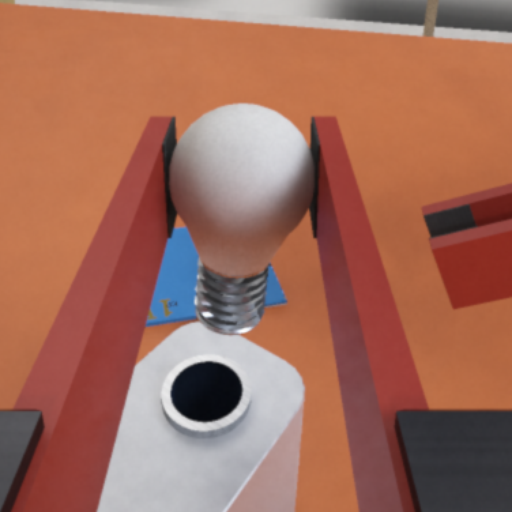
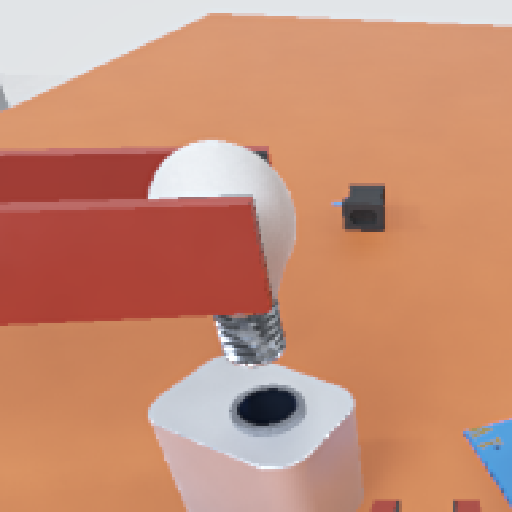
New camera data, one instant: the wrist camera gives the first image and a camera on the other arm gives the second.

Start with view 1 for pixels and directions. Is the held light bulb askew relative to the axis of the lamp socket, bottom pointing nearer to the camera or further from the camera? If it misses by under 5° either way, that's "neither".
neither
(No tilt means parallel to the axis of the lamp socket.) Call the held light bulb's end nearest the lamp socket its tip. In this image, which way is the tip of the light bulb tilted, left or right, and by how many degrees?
Left, 4 degrees
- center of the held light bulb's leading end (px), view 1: [229, 311]
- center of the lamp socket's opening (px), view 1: [206, 389]
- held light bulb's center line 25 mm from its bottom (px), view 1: [237, 221]
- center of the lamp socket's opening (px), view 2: [267, 406]
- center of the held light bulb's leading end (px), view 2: [255, 349]
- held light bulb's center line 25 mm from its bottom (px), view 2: [236, 266]
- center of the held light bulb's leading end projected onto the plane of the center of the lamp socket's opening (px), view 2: [270, 416]
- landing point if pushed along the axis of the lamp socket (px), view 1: [227, 386]
